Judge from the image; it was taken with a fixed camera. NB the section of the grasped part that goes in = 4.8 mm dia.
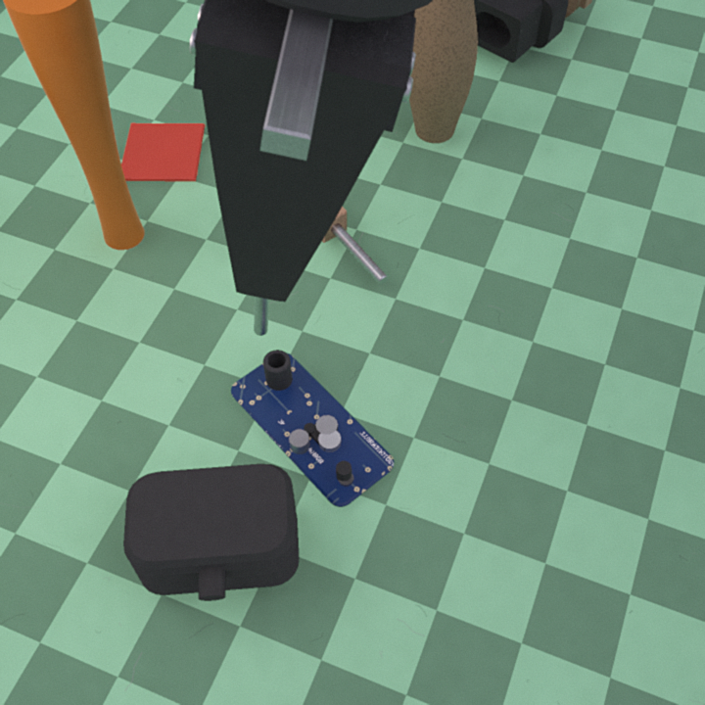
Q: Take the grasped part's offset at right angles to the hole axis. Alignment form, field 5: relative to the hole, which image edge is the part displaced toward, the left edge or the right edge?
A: Left edge

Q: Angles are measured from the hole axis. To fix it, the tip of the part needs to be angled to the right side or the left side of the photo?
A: It needs to be angled to the right side.

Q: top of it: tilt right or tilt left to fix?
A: left

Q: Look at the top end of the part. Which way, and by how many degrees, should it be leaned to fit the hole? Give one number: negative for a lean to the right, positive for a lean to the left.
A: +6°

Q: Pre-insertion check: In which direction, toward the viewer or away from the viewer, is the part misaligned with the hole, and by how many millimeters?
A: Away from the viewer, 1.0 mm

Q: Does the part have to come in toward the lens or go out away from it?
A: in
